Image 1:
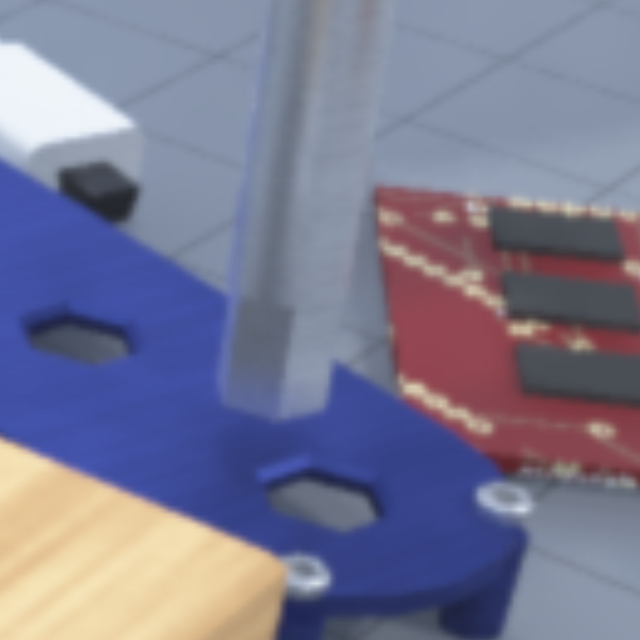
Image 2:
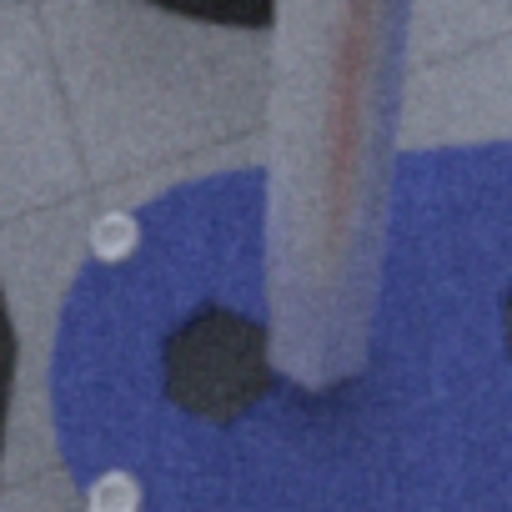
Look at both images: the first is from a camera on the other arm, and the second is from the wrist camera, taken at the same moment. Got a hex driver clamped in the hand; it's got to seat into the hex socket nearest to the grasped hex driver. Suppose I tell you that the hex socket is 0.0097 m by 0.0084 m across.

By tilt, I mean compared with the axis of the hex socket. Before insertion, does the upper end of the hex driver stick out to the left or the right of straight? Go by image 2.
right
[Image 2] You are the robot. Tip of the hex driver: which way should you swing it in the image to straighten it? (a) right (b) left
a
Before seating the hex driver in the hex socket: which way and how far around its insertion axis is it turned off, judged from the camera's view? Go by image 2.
clockwise 6°
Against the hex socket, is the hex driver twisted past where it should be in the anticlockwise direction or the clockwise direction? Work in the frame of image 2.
clockwise
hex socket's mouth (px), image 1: (325, 491)
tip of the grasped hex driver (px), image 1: (269, 400)
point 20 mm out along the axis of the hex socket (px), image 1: (380, 257)
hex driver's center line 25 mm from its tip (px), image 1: (316, 94)
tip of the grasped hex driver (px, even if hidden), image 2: (317, 338)
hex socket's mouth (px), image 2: (219, 358)
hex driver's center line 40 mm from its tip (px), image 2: (340, 61)
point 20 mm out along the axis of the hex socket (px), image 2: (202, 241)
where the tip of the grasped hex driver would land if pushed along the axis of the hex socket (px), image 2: (318, 358)
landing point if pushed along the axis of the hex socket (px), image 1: (260, 440)
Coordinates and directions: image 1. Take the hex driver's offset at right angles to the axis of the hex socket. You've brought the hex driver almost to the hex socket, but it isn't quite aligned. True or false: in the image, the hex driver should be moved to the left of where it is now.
False
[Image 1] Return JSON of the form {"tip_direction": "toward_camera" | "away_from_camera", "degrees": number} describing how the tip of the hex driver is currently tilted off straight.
{"tip_direction": "toward_camera", "degrees": 2}
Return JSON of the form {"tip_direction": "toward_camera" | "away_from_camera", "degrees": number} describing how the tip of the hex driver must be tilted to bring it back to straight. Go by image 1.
{"tip_direction": "away_from_camera", "degrees": 2}
